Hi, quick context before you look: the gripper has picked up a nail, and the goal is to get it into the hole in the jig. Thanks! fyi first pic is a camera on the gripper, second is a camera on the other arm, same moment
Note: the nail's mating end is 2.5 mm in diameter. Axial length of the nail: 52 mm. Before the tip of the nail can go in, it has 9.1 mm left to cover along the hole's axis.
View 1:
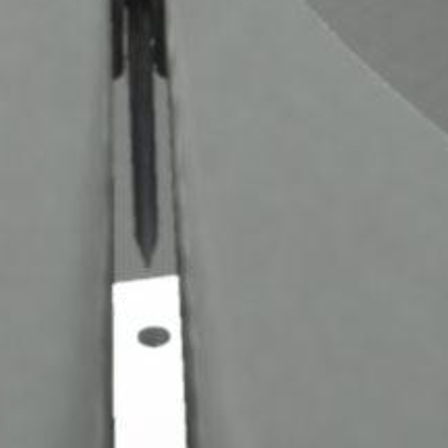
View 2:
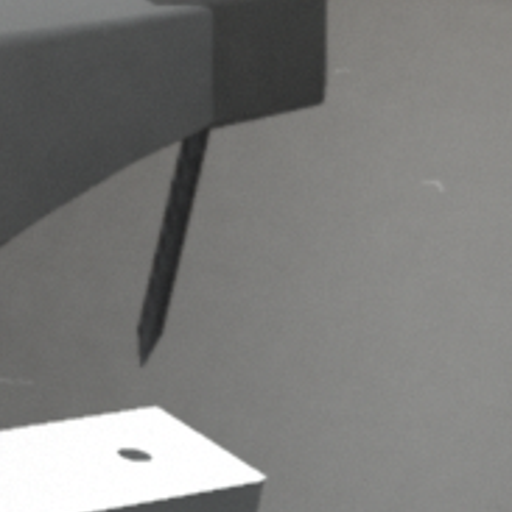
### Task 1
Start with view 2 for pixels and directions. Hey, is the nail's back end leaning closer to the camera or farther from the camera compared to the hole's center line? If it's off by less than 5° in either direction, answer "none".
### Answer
none
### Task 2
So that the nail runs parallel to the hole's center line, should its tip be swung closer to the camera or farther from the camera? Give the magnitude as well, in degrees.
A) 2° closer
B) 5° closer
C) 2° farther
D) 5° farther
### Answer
C
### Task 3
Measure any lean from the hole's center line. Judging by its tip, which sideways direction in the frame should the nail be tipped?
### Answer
Right
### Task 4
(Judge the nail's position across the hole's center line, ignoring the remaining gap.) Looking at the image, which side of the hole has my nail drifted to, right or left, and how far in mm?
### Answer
Left, 1.0 mm
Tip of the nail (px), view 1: (147, 268)
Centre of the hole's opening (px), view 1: (153, 336)
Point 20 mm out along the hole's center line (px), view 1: (148, 170)
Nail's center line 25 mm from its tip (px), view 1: (139, 40)
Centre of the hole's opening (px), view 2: (134, 455)
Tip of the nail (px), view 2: (141, 366)
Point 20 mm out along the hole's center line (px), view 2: (172, 262)
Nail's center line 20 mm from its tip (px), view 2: (187, 169)
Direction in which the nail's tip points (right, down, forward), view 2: [-0.21, 0.95, 0.24]
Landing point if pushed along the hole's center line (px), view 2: (124, 453)
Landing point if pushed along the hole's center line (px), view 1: (150, 342)
